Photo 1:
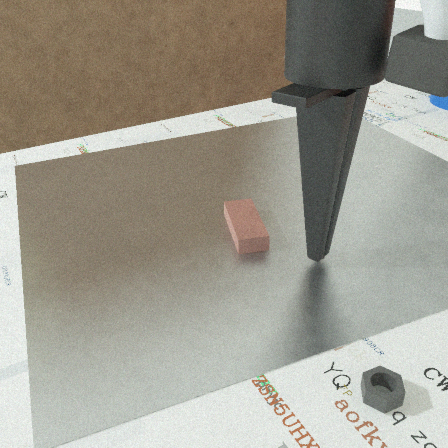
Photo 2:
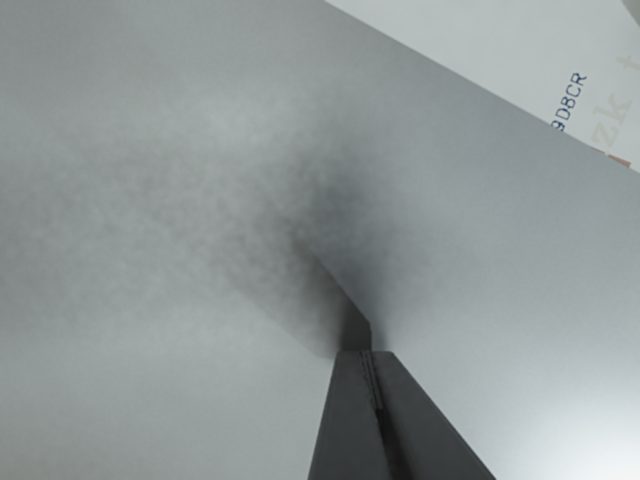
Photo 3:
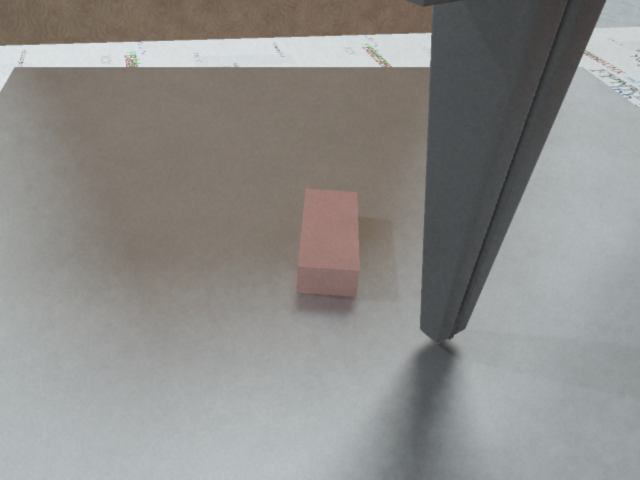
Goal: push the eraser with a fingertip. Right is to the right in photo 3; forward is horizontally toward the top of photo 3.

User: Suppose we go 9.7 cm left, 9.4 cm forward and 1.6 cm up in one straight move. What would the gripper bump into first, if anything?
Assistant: The eraser
